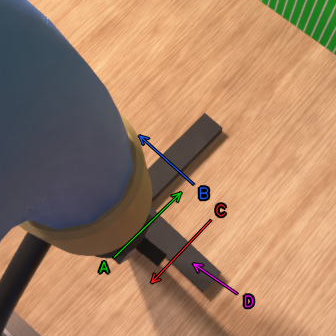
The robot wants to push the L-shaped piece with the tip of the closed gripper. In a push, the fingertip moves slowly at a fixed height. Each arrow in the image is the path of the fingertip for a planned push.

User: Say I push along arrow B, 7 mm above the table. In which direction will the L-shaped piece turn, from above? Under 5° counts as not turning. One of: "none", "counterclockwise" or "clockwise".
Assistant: counterclockwise
